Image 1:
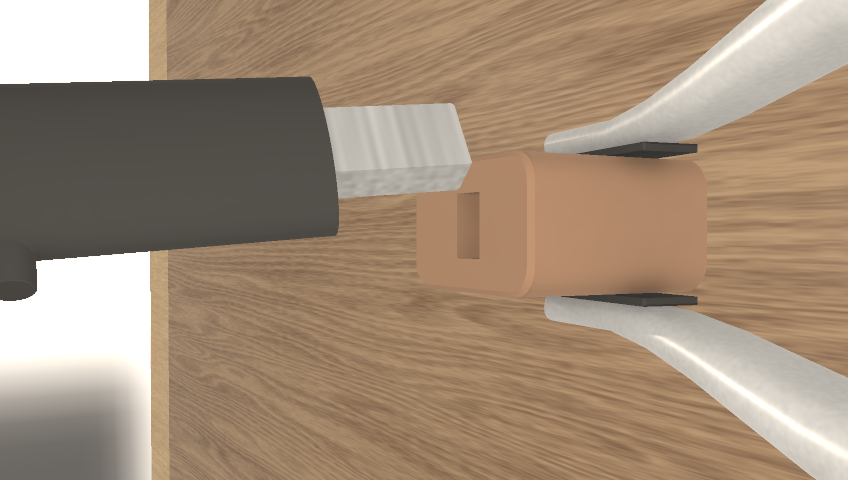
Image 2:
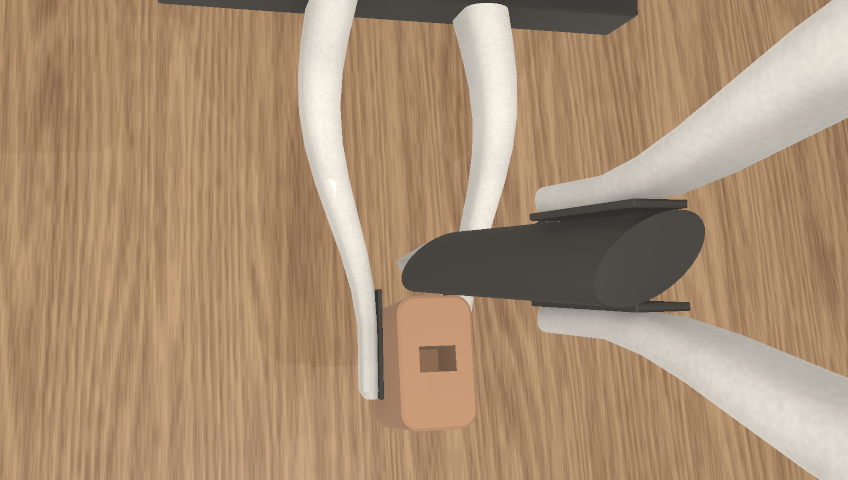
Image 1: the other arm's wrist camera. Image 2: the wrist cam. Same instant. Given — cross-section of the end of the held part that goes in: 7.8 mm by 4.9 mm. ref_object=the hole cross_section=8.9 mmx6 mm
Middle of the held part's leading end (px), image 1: [457, 146]
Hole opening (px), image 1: [467, 225]
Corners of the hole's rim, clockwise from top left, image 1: [457, 193], [479, 191], [479, 259], [457, 258]
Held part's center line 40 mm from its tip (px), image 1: [47, 168]
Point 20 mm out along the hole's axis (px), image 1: [328, 224]
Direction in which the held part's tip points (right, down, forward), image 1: [0.95, -0.08, 0.31]
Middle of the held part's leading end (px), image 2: [415, 262]
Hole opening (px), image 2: [437, 358]
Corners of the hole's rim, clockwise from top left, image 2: [418, 346], [455, 345], [456, 370], [420, 372]
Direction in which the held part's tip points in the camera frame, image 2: [-0.35, 0.03, 0.93]
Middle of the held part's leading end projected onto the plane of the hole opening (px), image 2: [400, 271]
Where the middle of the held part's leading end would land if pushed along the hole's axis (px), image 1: [559, 152]
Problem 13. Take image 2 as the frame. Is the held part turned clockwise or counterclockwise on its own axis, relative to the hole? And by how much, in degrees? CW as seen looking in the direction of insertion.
Counterclockwise, 30°
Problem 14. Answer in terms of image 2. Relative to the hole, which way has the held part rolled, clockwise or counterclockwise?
Counterclockwise
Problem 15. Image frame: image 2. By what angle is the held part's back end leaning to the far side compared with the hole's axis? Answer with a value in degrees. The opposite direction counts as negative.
+2
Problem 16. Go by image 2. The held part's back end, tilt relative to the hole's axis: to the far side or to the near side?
Far side
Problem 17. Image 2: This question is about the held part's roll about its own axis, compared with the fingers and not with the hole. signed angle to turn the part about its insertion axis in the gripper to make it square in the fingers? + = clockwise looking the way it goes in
+30°
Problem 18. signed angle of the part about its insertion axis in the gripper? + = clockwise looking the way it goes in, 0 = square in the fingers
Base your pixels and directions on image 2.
-30°
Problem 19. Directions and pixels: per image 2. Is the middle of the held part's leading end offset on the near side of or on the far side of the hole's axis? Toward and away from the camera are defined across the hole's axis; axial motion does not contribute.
Near side
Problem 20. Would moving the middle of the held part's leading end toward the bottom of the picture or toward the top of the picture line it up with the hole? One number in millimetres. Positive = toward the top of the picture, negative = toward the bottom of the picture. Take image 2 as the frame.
-22
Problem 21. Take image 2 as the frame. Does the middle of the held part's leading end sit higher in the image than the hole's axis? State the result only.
Yes
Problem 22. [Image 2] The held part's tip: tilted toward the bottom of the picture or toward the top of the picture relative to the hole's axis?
Up
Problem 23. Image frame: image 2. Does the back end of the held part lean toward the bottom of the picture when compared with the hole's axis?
Yes
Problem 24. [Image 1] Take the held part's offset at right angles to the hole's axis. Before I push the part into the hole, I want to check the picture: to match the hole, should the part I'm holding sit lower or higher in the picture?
lower
